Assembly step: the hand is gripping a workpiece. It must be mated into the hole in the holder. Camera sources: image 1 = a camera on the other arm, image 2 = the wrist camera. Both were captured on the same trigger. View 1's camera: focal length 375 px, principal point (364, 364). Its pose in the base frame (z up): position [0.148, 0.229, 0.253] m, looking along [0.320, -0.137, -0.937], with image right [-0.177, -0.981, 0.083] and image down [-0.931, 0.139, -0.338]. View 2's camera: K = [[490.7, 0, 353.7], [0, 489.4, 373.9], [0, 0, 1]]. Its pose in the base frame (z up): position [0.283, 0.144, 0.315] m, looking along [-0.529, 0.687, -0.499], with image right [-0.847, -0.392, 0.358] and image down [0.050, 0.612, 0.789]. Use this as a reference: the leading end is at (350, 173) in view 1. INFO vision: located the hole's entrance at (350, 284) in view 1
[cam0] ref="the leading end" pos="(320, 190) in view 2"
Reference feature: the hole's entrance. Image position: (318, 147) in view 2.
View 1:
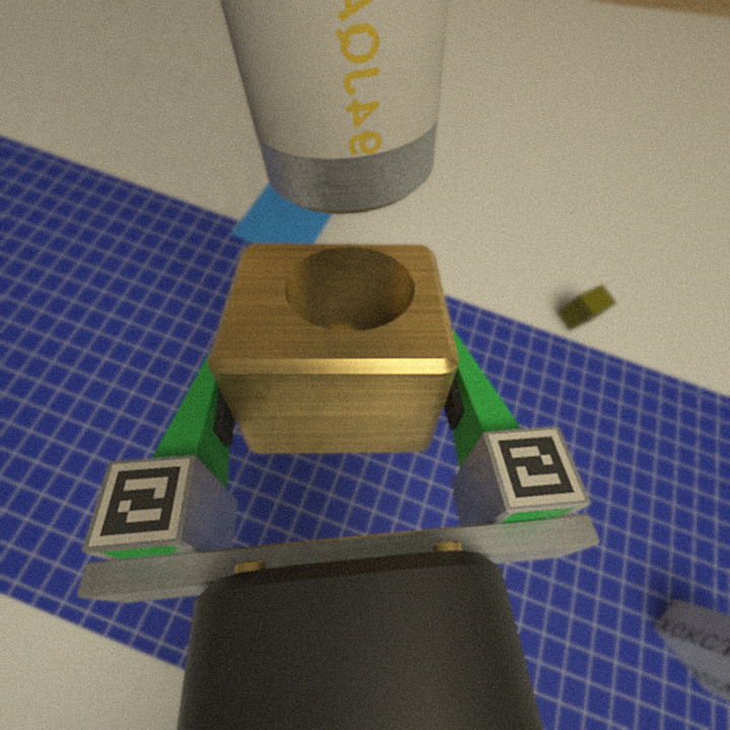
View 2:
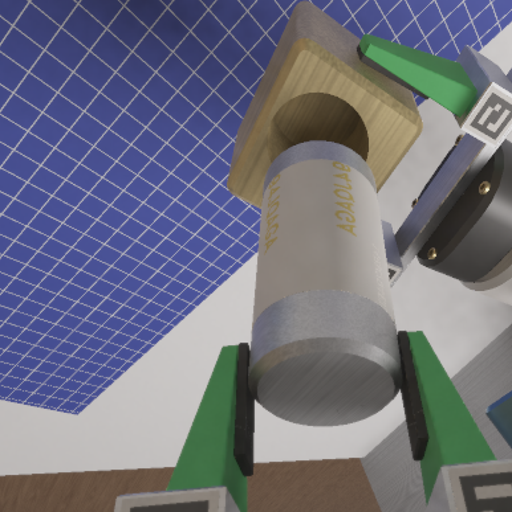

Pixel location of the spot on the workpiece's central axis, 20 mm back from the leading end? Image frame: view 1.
(340, 50)
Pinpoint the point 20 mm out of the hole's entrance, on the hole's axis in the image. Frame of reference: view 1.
(349, 214)
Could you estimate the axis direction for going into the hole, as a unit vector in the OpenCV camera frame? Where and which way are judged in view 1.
[-0.02, 0.62, 0.78]
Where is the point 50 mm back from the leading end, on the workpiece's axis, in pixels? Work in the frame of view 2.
(324, 314)
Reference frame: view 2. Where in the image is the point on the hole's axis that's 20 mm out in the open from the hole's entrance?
(319, 176)
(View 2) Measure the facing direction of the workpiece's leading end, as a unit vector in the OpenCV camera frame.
[-0.06, -0.82, 0.57]
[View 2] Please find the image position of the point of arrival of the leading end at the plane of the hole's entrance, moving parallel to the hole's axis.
(318, 146)
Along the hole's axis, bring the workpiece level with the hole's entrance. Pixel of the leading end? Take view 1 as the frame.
(351, 284)
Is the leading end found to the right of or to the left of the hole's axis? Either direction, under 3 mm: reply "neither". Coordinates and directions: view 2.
neither
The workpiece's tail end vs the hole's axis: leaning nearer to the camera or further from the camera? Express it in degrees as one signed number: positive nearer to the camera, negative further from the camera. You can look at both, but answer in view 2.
-5.2
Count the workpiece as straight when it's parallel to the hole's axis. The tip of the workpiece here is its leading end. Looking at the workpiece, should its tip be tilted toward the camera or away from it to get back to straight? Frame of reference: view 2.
away
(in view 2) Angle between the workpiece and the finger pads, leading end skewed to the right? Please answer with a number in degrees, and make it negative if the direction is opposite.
2.3
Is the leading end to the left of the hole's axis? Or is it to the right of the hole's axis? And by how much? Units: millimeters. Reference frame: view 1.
Right, 0.5 mm
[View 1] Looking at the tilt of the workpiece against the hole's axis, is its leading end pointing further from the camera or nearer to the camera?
Further
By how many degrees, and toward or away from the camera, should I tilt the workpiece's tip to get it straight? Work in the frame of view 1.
2.6 degrees, toward the camera.
